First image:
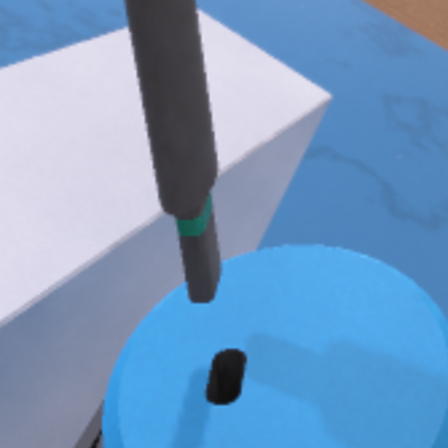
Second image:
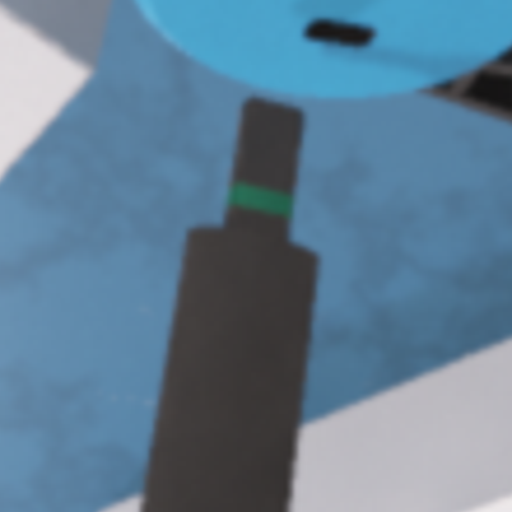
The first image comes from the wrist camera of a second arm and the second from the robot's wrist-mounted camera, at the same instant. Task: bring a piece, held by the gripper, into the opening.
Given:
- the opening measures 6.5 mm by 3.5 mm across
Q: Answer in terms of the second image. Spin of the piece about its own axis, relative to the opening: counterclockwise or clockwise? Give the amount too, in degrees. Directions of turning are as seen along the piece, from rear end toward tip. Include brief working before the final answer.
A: Across its tip, its midline runs from [242, 101] to [304, 116]
Matched to the opening, that would run from [242, 101] to [304, 116]
So it's rolled about 0°
Answer: 0°
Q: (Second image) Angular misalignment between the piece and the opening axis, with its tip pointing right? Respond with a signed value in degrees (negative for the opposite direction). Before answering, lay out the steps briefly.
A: Tip at [273, 109]
30 mm back along its center line: [226, 435]
If it were straight, that would be at [274, 438]
The difference has a component of 48.0 px left
At about 12.87 px/mm, that's 48.0 / 12.87 = 3.7 mm
Its rear end leans asin(3.7 / 30) = 7° that way, so its tip points right
Answer: 7
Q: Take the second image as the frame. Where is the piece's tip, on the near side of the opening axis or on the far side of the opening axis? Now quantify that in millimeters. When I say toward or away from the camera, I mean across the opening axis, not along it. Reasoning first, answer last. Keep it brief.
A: The second image: tip at [273, 109], opening at [339, 33]
The first image: tip at [205, 285], opening at [226, 376]
Let g be the gap along the axis, d the offset away from the second image's camera, and s the offset to the right in the second image
s ≈ -6.0 mm
In the second image it looks 6.4 mm out along the axis: 0.83 g + 0.56 d + 0.02 s = 6.4
In the first image it looks -0.6 mm across the axis (right is positive): -1.0 d - 0.01 s = -0.6
Solving: g = 7.4 mm, d = 0.7 mm
Answer: Far side, 0.7 mm
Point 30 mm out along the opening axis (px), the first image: [191, 155]
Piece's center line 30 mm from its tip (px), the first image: [165, 27]
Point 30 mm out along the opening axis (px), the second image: [349, 344]
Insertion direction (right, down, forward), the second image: [-0.03, -0.88, 0.47]
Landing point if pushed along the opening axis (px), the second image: [273, 38]
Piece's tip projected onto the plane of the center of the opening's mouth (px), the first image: [213, 331]
